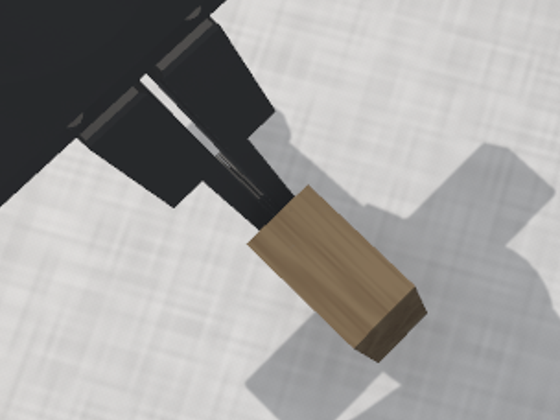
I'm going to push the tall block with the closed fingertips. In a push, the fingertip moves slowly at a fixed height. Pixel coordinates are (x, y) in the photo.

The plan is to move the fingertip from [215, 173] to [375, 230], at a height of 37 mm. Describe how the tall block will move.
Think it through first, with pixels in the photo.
In the photo, it goes mostly right.
The center of mass is at [346, 282]. Projected to the push's height, it's at [343, 279].
The push's line passes above the center of mass.
Pushing right, above the center of mass, turns it clockwise.
Answer: It slides, and turns clockwise by about 35° (seen from above).
